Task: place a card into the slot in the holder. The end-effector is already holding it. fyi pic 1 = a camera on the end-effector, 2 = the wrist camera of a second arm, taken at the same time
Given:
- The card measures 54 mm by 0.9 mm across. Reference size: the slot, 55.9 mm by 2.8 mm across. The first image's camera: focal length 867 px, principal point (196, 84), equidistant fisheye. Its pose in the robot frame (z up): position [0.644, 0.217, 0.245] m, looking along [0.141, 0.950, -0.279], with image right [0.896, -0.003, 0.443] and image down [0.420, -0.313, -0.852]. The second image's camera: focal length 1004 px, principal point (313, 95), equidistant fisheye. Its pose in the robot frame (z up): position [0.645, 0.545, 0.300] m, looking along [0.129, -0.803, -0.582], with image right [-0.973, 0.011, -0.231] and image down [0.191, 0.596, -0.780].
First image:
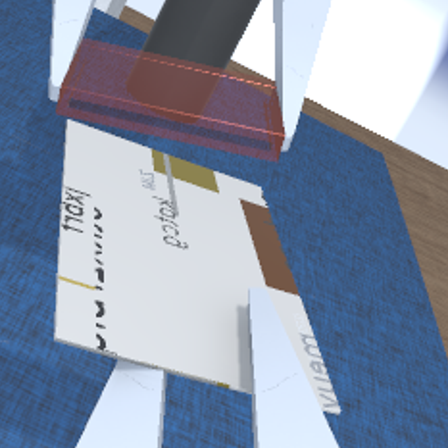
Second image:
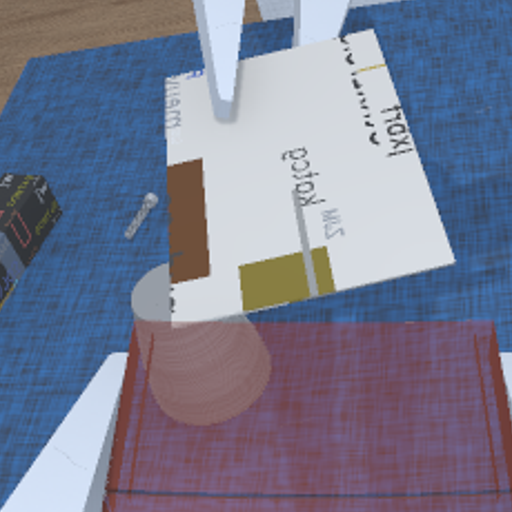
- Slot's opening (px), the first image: (170, 125)
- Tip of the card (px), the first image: (166, 155)
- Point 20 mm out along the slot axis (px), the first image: (166, 157)
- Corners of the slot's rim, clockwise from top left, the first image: (69, 97), (272, 142), (270, 151), (67, 107)
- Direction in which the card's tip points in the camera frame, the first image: [-0.11, -0.38, 0.92]
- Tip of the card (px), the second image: (313, 297)
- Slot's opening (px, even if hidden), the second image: (313, 337)
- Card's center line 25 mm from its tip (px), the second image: (297, 210)
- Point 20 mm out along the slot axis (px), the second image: (313, 259)
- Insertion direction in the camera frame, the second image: [0.00, 0.56, -0.83]
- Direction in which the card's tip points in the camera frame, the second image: [0.13, 0.55, -0.82]
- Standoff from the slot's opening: 12.7 mm
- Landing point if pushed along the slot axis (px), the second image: (313, 348)
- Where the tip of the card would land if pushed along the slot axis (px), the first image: (168, 135)

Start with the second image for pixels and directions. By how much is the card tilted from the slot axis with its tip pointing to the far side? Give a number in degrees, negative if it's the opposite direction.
0

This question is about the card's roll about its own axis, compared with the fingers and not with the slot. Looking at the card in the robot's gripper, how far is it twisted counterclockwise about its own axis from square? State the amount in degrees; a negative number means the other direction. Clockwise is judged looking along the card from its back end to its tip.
-24

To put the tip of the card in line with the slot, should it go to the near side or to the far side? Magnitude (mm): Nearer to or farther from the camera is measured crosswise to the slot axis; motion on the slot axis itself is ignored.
2.9 mm to the near side

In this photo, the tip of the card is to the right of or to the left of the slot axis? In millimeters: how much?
0.1 mm left

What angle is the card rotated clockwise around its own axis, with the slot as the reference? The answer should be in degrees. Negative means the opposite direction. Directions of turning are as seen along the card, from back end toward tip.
11

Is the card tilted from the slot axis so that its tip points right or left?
Right

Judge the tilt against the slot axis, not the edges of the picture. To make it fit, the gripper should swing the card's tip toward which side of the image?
Left
